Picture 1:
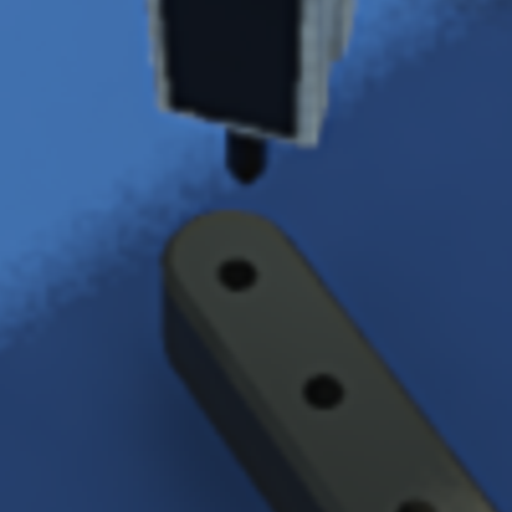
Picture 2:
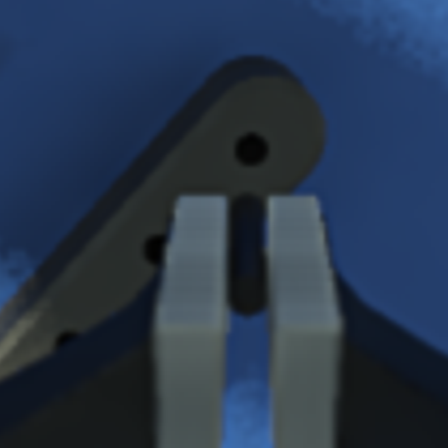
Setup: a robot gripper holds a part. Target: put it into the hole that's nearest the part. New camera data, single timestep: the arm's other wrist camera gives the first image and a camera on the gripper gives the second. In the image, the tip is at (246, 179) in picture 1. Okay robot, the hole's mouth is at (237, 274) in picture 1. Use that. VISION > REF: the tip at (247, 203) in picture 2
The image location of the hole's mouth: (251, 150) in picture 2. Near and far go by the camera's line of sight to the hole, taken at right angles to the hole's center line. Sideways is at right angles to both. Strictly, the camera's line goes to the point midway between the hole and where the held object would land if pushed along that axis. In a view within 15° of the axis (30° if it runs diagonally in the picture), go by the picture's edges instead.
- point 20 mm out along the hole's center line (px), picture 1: (242, 155)
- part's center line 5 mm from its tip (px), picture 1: (246, 149)
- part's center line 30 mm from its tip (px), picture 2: (247, 292)
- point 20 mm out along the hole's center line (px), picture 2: (271, 192)
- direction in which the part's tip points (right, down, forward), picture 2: [0.00, -0.34, 0.94]
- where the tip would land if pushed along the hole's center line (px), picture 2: (229, 160)
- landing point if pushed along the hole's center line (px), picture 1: (241, 297)
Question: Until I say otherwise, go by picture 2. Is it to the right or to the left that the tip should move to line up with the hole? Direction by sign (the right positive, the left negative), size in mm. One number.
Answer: 3
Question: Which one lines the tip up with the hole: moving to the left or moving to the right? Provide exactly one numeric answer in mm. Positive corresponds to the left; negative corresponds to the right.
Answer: -3
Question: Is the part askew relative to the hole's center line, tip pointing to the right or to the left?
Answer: right
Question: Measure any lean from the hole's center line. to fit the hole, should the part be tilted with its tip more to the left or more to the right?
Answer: left
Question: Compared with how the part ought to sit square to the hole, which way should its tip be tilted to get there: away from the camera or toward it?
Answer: Toward it
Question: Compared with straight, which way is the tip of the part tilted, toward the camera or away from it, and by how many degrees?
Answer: Away from the camera, 3°
